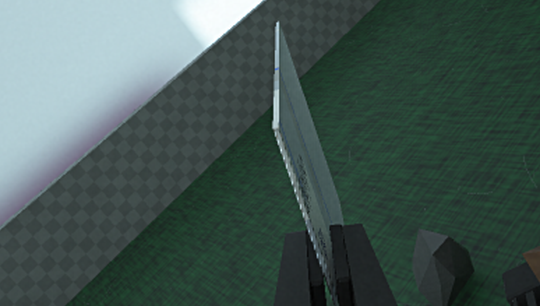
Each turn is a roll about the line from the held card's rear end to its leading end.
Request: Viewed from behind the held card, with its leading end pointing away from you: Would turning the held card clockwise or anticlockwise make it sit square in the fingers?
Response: Clockwise
